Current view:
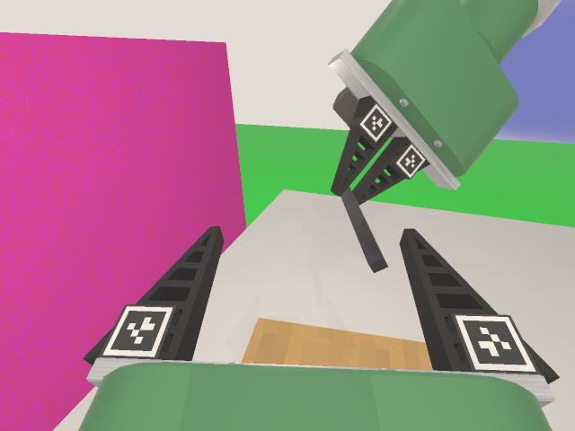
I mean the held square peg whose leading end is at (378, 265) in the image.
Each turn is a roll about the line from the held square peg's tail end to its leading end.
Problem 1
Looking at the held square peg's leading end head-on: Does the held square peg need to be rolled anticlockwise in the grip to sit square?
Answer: Yes
